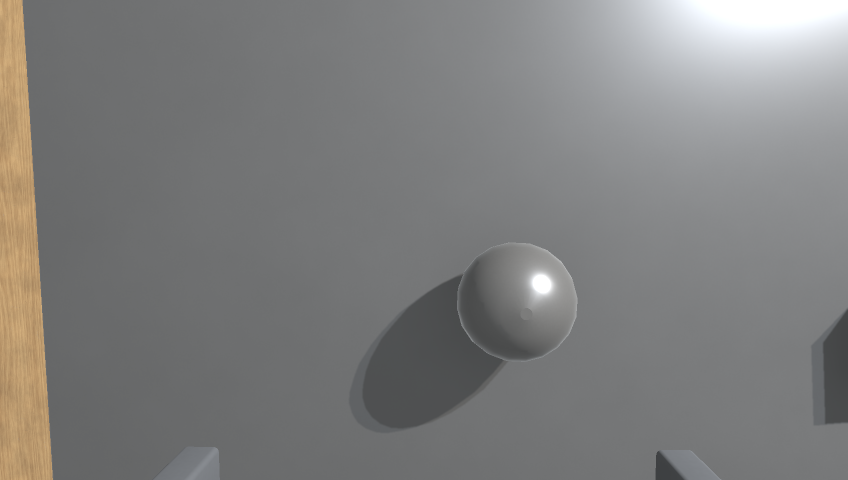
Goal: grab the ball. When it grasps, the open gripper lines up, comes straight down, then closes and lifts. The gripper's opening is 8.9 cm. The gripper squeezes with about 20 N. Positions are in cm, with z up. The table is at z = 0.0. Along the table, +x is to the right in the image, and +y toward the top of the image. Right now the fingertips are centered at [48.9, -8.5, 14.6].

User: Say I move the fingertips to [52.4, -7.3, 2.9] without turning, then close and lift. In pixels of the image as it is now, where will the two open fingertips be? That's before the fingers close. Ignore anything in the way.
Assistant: [412, 302] and [621, 302]

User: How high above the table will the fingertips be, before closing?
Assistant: 2.9 cm

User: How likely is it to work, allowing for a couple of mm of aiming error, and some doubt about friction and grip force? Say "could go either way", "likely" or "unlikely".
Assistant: likely

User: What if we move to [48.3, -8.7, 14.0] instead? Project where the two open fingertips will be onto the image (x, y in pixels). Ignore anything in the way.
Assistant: [204, 465] and [615, 468]

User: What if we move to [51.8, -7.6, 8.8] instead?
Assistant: [386, 347] and [670, 348]

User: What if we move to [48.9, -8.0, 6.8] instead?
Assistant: [310, 343] and [561, 343]

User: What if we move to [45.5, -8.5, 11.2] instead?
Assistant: [147, 403] and [473, 405]

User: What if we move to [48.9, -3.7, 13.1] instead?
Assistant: [240, 233] and [634, 232]

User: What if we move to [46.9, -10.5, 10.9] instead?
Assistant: [207, 469] and [524, 472]
